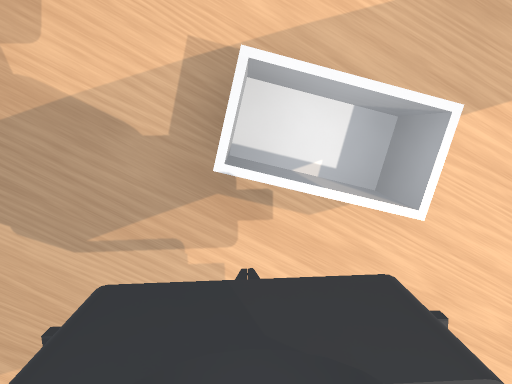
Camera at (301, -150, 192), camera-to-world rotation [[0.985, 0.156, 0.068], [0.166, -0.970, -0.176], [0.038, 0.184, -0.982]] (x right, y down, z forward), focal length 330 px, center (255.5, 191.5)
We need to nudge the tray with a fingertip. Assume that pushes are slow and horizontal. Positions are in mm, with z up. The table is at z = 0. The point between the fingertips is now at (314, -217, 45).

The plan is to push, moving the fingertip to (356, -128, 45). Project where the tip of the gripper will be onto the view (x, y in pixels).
(375, 100)

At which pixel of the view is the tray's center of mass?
(321, 136)

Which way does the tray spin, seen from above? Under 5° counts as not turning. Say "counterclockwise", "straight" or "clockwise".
counterclockwise
